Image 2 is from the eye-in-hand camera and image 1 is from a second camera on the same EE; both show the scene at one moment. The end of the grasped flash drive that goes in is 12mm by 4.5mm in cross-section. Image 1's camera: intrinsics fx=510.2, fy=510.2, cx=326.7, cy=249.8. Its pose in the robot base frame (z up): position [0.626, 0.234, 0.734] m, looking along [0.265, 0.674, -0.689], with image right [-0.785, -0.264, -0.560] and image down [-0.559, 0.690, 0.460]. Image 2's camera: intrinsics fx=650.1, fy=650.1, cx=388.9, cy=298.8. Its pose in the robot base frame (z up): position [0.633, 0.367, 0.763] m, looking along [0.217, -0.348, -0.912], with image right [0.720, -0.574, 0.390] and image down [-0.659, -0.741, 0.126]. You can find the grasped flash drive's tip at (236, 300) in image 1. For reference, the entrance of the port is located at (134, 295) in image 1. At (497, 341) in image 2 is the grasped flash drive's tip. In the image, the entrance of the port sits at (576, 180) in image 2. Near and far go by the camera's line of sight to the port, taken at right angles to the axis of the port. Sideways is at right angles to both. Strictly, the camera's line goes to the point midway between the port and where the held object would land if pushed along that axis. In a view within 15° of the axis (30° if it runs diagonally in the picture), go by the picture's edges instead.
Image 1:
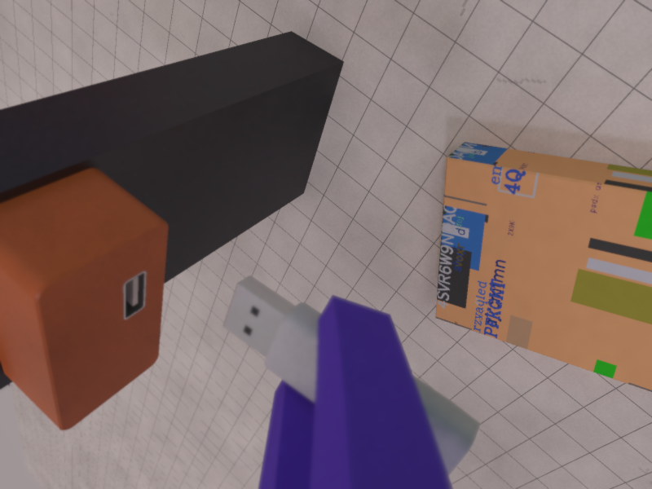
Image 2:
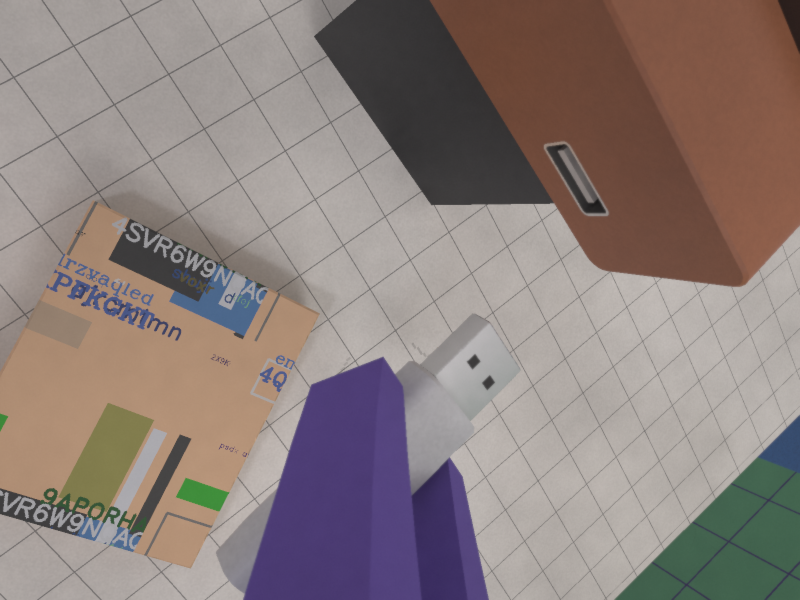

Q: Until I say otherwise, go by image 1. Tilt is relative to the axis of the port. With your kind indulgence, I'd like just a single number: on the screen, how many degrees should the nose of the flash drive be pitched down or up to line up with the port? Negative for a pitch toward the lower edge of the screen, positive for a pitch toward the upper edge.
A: +3°

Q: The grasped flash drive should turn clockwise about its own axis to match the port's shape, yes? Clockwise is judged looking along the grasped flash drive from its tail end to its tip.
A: no

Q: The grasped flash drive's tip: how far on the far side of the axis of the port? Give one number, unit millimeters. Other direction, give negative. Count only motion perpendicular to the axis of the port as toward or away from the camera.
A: -9

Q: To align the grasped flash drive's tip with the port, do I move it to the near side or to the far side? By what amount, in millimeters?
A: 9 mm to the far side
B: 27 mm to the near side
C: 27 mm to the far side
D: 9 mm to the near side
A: A
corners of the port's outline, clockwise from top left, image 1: (125, 283), (144, 271), (143, 306), (125, 318)
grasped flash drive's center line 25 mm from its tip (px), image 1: (336, 371)
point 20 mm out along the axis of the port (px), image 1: (198, 349)
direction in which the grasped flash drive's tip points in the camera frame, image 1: [-0.82, -0.52, 0.25]
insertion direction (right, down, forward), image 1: [-0.79, -0.56, 0.27]
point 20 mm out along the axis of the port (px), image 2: (483, 267)
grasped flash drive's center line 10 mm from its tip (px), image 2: (453, 385)
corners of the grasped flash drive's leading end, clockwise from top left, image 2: (473, 311), (490, 321), (522, 370), (504, 359)
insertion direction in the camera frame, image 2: [0.72, -0.66, 0.22]
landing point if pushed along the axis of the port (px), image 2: (591, 249)
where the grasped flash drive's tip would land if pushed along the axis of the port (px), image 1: (159, 240)
